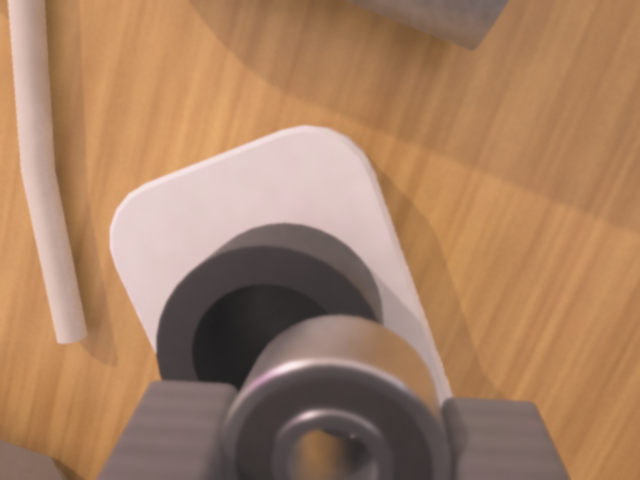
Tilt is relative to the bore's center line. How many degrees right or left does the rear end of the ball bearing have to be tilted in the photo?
2° right.
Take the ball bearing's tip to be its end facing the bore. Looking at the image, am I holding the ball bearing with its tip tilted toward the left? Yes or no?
No
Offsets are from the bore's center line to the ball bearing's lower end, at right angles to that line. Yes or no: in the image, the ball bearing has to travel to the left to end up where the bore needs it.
Yes
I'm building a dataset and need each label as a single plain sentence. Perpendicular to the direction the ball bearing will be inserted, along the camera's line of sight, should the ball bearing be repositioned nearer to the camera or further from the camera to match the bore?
It should be repositioned further from the camera.
